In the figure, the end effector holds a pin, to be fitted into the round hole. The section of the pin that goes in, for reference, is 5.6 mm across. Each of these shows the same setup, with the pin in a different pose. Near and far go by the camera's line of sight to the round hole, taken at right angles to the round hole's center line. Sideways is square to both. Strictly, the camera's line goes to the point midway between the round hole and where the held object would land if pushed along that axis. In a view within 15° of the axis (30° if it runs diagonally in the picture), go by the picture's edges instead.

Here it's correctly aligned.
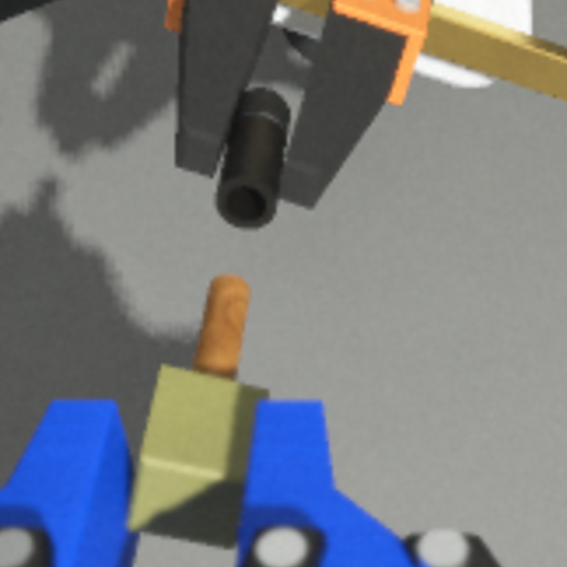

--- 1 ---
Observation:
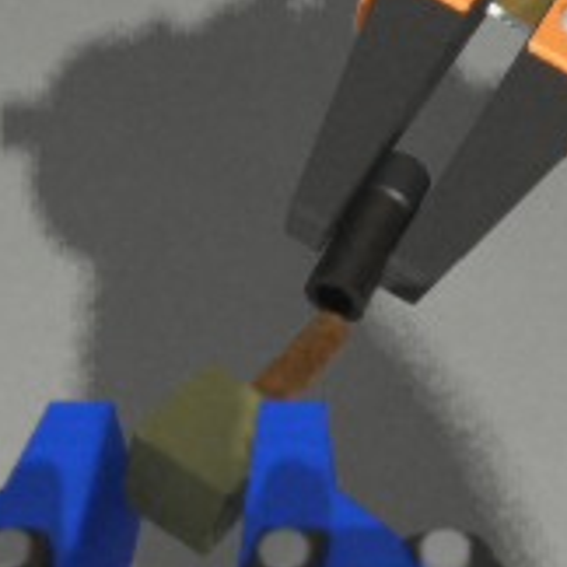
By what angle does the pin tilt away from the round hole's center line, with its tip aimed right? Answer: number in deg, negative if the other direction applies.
11
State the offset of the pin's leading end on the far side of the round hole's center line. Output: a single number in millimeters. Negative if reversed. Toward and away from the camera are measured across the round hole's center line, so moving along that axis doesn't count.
-0.8
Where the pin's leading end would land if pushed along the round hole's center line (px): (346, 302)
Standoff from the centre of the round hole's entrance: 5.2 mm

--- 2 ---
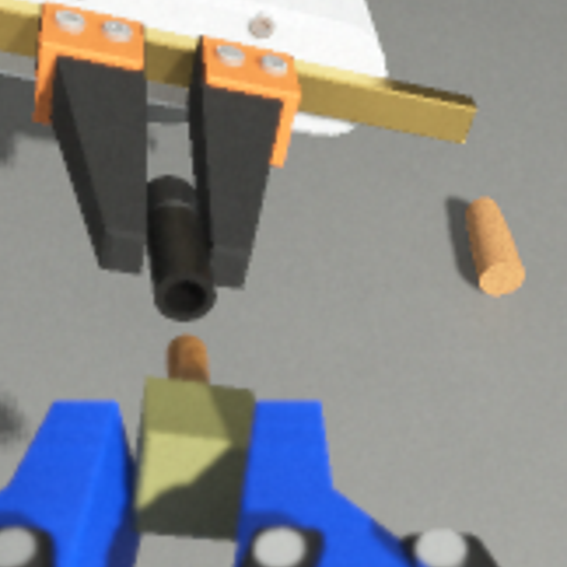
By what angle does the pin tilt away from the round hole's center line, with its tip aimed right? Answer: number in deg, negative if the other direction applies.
2
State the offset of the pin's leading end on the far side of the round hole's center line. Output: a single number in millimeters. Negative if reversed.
0.2
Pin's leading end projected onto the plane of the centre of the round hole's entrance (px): (177, 299)
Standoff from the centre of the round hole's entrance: 12.1 mm

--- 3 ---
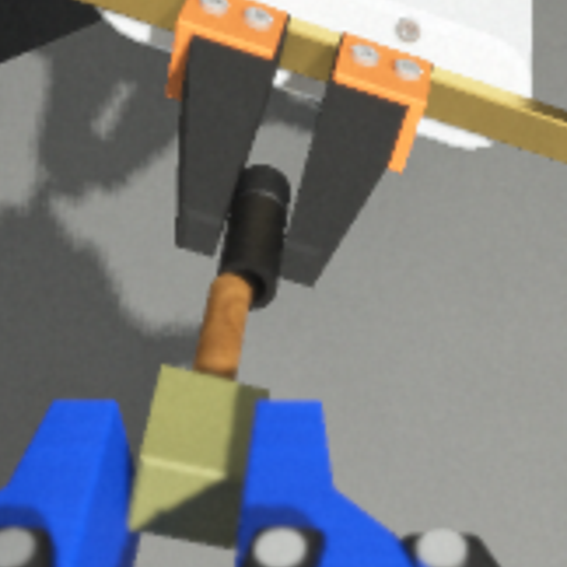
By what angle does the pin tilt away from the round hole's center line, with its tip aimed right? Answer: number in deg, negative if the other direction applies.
0
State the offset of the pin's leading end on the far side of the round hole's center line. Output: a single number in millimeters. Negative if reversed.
-7.4
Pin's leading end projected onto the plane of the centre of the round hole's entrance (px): (239, 242)
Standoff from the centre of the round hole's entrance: 11.2 mm

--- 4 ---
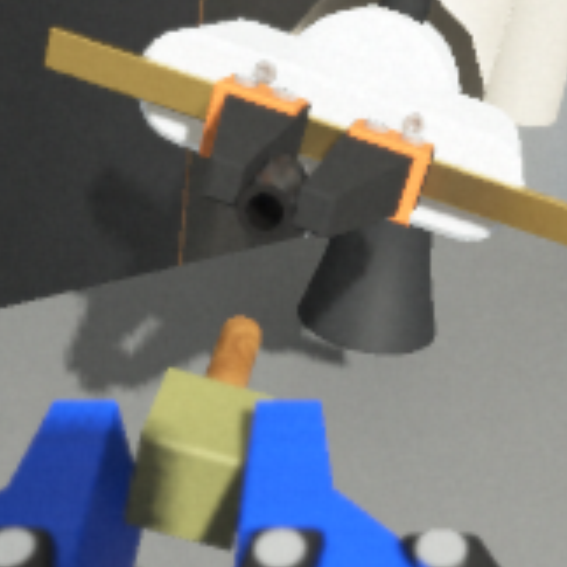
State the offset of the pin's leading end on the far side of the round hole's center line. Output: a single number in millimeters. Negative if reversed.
9.1
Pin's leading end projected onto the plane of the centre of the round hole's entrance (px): (268, 276)
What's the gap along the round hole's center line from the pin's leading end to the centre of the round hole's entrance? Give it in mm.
Hard to tell when looking along the axis: probably 23 to 43 mm. A side view would settle it.
